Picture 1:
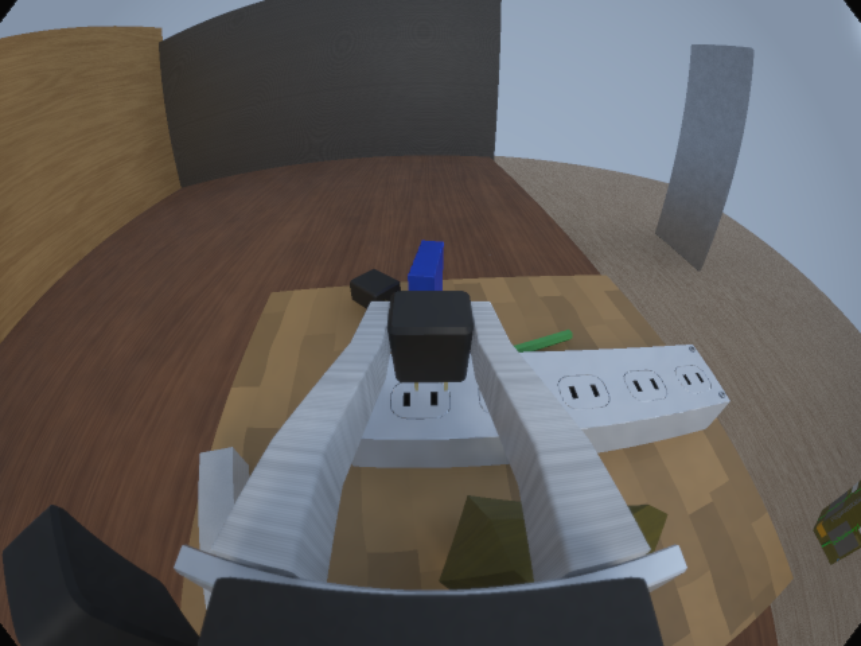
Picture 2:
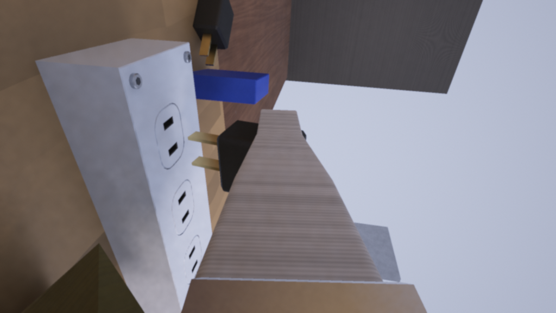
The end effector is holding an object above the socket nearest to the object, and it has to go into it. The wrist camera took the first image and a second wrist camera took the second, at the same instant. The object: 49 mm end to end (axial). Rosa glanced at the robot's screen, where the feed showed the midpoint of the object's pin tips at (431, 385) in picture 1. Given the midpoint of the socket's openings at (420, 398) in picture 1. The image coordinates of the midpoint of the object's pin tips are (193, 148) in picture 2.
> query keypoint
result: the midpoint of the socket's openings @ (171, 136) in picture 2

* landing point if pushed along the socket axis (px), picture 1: (431, 398)
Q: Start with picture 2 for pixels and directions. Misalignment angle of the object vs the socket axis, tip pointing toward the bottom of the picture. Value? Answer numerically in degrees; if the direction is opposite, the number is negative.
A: -4
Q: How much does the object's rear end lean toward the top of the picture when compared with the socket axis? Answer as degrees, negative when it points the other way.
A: -4
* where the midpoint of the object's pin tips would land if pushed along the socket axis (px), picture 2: (173, 145)
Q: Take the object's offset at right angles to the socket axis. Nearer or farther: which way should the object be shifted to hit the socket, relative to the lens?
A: Nearer
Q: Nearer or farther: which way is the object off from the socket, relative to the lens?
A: Farther
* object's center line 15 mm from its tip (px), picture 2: (223, 154)
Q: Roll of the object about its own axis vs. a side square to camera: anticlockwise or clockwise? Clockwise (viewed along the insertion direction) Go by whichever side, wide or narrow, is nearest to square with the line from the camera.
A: anticlockwise
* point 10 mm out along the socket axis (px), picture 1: (420, 385)
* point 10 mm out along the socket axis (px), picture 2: (192, 138)
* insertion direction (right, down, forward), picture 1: [-0.01, 0.77, 0.64]
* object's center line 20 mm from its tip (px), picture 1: (430, 359)
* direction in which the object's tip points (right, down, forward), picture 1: [0.01, 0.66, 0.75]
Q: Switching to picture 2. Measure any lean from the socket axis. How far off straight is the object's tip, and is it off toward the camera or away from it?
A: 8°, away from the camera
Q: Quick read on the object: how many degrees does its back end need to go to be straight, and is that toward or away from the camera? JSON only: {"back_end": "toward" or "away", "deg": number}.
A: {"back_end": "away", "deg": 8}
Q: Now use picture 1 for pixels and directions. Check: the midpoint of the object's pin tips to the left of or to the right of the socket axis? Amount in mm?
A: 5 mm right
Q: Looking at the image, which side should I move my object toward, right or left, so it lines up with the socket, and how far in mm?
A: Left, 5 mm
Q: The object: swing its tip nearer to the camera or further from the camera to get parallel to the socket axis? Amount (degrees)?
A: 9° nearer
